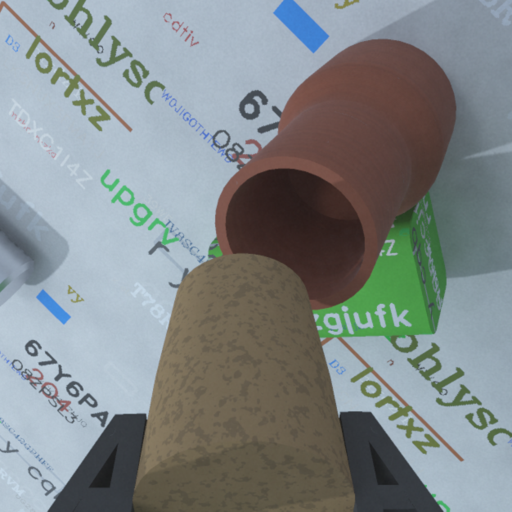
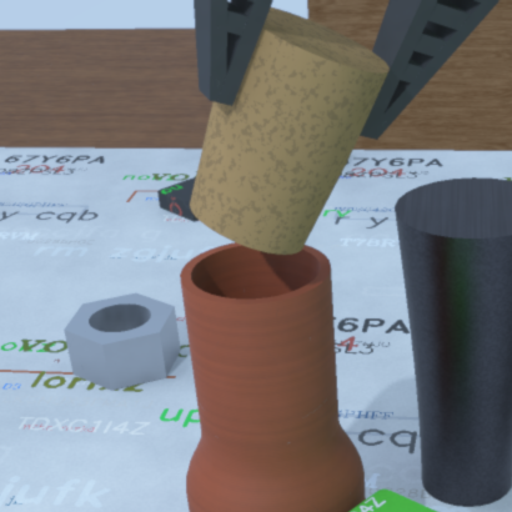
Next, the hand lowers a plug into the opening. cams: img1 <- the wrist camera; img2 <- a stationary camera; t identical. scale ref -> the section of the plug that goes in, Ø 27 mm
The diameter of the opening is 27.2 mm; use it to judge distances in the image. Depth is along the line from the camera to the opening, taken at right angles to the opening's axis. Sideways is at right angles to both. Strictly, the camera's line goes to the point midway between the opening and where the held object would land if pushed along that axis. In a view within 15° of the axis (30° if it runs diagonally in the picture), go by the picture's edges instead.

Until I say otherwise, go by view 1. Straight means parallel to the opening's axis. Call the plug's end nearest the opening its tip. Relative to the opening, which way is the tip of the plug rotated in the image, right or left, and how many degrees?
Left, 24 degrees
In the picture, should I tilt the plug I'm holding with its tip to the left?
No
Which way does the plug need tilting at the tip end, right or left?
Right
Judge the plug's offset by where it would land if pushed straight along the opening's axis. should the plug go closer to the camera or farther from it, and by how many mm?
closer to the camera, 8.9 mm
